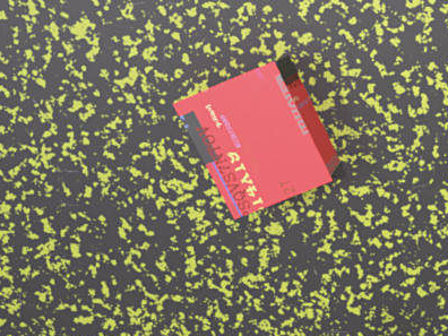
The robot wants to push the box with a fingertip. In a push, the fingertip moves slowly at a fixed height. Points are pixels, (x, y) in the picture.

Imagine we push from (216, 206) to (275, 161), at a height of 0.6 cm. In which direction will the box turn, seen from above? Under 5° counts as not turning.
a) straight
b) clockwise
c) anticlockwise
c
